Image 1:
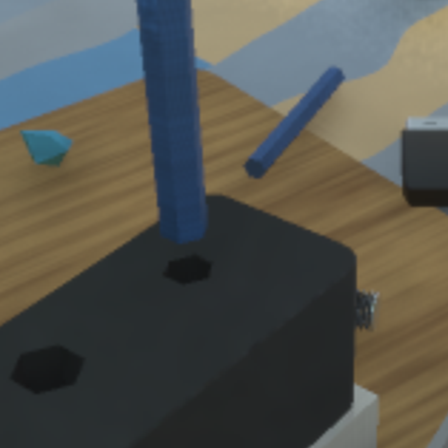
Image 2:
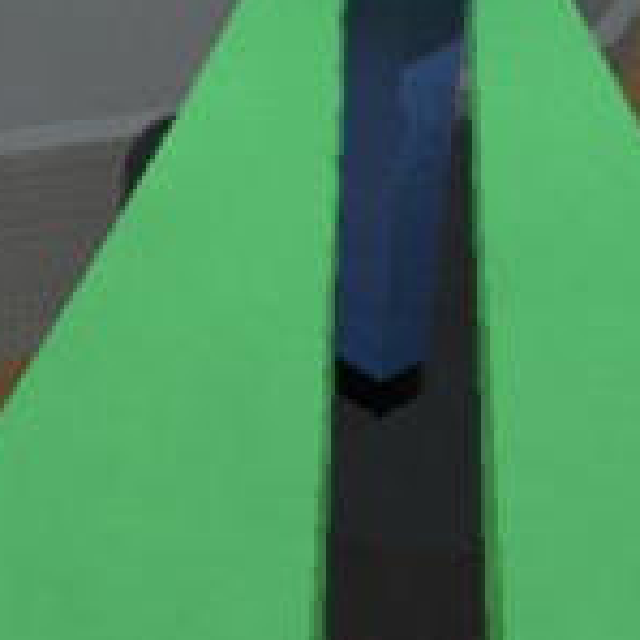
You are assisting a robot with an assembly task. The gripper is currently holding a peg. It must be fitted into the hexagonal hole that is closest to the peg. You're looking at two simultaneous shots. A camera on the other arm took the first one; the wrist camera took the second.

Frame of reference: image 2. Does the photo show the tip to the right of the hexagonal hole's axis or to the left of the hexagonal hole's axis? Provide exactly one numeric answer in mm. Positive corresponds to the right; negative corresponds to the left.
0.0
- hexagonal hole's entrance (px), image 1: [188, 268]
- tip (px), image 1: [184, 229]
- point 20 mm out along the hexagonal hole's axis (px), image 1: [179, 169]
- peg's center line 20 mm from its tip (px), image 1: [174, 125]
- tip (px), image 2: [381, 330]
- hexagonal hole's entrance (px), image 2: [379, 364]
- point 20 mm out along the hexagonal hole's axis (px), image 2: [385, 272]
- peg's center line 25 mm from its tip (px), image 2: [390, 205]
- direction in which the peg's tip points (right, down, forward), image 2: [0.02, 0.58, 0.82]
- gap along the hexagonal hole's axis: 8.1 mm
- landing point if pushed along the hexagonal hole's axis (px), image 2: [379, 365]
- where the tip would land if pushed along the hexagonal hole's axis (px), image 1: [187, 268]
